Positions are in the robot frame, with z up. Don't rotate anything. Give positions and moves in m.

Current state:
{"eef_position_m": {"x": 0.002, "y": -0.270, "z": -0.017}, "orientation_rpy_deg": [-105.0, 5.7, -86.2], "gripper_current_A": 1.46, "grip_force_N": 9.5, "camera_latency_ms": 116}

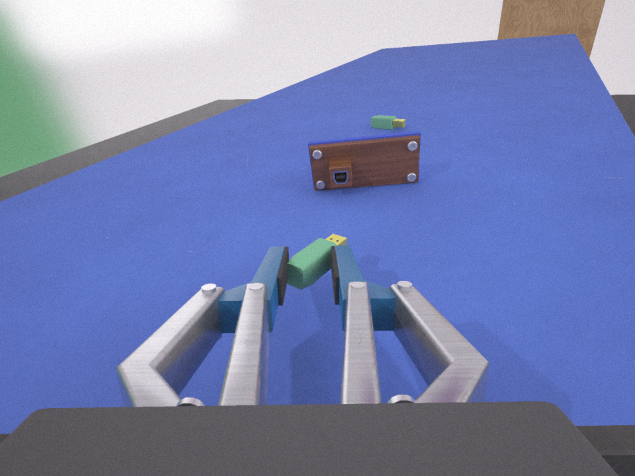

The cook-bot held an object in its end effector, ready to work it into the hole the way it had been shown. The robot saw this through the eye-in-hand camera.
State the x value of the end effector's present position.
0.002 m
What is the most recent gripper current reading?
1.46 A
